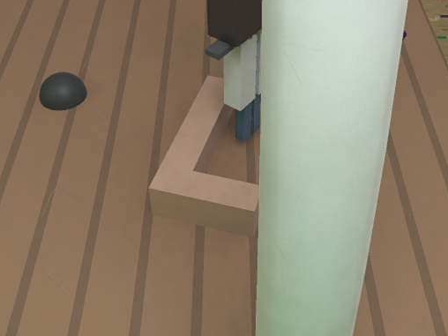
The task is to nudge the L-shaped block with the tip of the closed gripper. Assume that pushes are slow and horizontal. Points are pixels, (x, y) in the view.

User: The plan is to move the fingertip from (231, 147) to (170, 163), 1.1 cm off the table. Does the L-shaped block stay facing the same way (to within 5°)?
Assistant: No
